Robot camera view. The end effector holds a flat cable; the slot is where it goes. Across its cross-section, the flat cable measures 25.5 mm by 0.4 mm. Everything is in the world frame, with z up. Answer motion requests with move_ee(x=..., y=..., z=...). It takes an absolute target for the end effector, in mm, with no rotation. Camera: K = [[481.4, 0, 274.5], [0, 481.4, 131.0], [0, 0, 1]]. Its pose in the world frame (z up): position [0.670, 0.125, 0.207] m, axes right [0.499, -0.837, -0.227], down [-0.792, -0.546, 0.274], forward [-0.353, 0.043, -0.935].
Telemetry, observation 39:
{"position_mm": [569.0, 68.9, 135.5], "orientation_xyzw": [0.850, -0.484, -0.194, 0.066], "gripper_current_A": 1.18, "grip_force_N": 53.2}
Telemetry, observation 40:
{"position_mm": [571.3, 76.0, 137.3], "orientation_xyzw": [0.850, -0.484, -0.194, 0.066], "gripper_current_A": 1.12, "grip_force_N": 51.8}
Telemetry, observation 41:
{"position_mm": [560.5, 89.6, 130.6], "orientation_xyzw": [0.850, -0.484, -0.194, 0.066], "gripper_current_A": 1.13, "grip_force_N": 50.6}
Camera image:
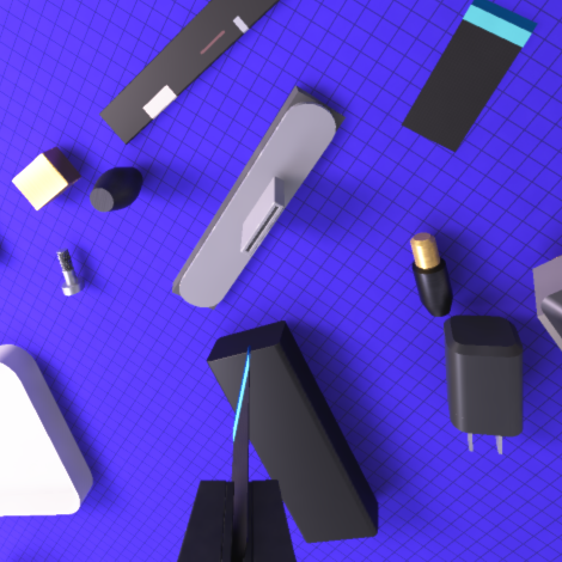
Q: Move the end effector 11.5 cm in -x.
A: move_ee(x=445.5, y=89.6, z=130.6)

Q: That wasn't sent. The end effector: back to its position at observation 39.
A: move_ee(x=569.0, y=68.9, z=135.5)

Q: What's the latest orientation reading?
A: [0.850, -0.484, -0.194, 0.066]
